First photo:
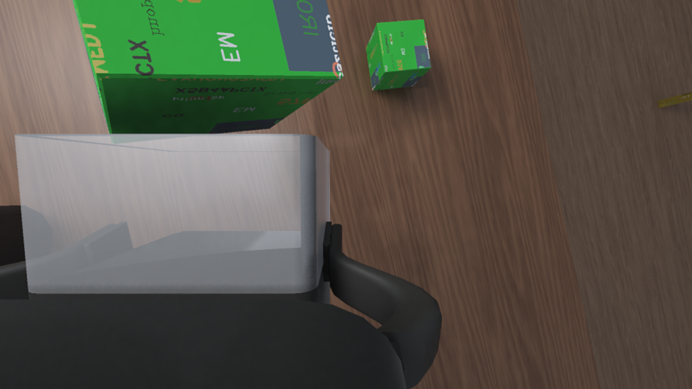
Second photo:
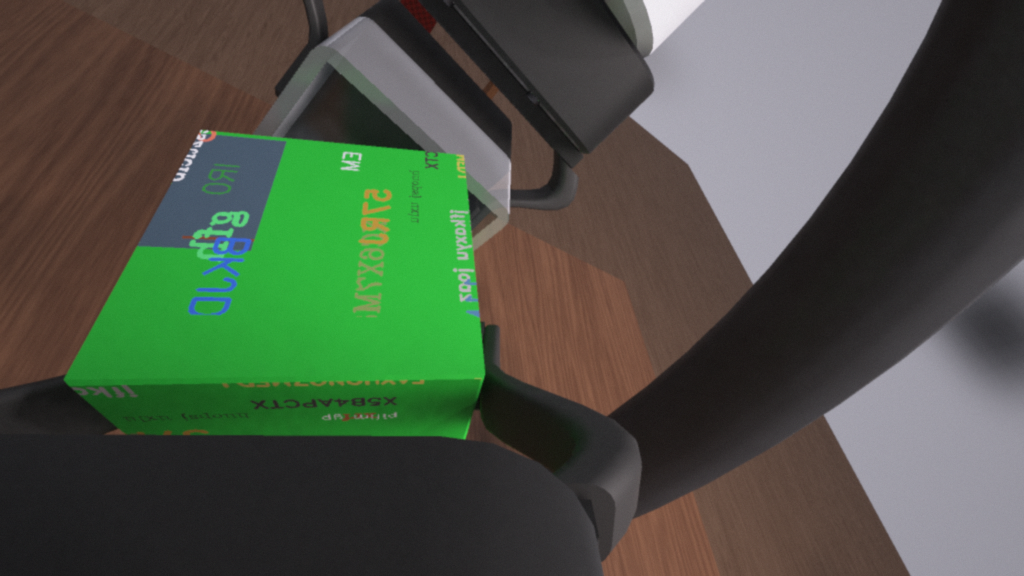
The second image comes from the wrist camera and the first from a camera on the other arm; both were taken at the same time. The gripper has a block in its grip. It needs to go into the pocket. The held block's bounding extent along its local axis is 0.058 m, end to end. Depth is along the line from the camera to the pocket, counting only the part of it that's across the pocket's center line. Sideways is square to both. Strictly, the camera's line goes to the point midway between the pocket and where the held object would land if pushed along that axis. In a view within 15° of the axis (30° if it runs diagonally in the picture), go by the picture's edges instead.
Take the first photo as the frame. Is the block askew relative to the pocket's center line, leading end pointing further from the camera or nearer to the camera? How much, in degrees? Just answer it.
6° nearer
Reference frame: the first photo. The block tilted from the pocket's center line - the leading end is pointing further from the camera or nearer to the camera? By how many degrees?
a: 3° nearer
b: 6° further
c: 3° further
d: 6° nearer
d
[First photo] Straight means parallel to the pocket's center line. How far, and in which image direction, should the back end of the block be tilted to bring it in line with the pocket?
12° to the right
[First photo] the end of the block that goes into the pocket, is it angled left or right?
right
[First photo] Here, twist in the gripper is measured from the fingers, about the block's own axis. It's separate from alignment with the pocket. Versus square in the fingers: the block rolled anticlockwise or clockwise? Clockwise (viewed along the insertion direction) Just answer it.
clockwise
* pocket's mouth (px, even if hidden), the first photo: (221, 146)
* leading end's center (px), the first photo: (219, 113)
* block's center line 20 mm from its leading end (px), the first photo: (202, 45)
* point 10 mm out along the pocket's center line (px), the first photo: (220, 111)
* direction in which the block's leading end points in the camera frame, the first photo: [0.22, 0.97, 0.06]
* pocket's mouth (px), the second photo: (359, 211)
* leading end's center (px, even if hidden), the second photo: (350, 231)
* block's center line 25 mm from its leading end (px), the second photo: (339, 307)
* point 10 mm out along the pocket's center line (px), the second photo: (349, 232)
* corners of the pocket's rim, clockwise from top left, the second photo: (326, 61), (498, 217), (381, 312), (220, 206)
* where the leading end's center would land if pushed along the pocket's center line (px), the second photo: (359, 212)
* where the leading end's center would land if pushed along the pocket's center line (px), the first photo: (220, 146)
